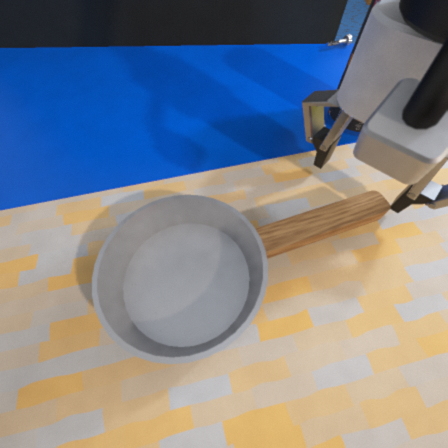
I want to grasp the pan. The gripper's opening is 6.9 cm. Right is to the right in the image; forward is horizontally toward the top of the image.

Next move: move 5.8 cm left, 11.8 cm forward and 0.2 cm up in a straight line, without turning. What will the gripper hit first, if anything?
Nothing
